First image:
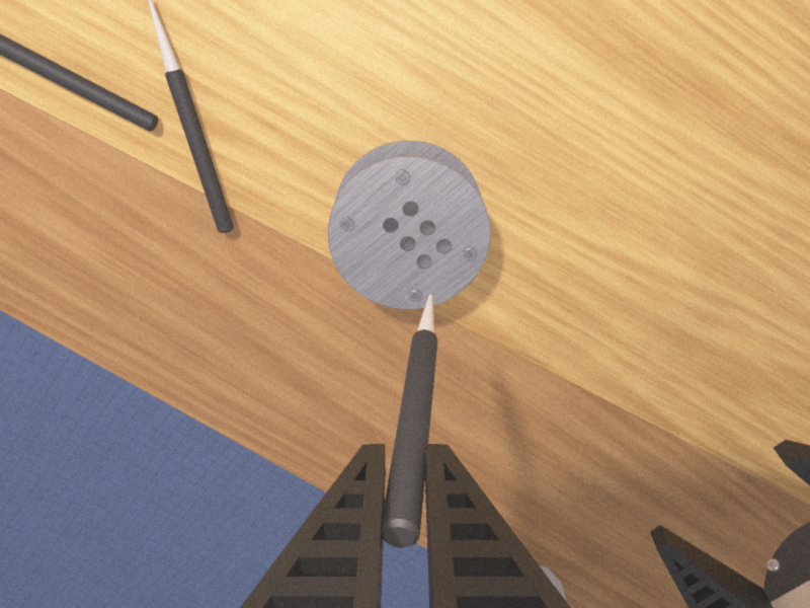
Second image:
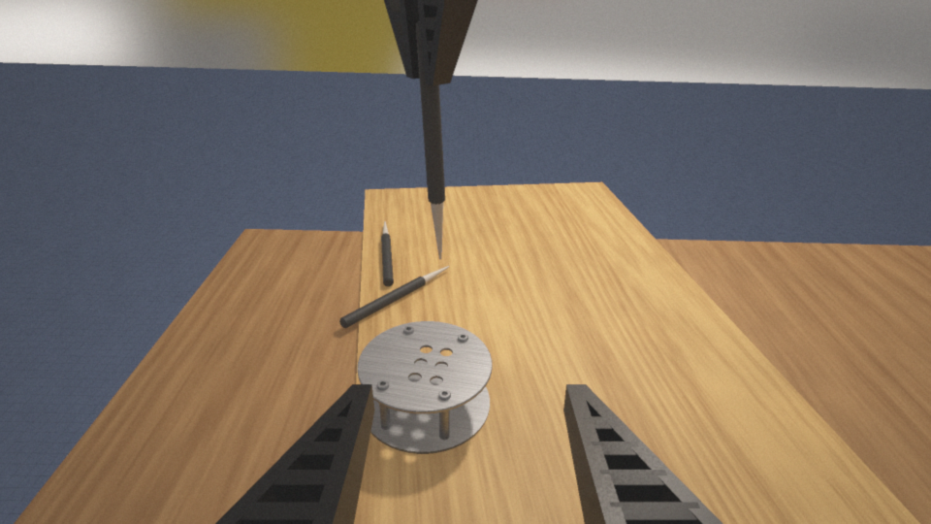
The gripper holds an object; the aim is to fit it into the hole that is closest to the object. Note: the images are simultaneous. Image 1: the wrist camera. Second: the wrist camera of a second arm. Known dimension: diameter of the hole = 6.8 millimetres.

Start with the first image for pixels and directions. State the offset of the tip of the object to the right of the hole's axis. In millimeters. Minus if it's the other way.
-1

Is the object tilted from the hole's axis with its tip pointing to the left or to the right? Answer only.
right

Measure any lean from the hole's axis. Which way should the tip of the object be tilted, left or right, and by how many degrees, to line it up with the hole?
Left, 6 degrees
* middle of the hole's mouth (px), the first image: [427, 227]
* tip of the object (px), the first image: [430, 296]
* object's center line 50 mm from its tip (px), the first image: [419, 385]
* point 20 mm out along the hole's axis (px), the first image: [429, 246]
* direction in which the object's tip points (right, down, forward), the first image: [0.10, -0.47, 0.88]
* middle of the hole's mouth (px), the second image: [441, 365]
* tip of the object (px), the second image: [440, 259]
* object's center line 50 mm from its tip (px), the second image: [433, 149]
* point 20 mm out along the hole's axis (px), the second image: [441, 334]
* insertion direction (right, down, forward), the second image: [-0.03, 0.86, 0.51]
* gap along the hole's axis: 62 mm
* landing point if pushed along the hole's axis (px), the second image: [440, 364]
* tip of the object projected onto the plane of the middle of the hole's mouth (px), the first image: [425, 227]
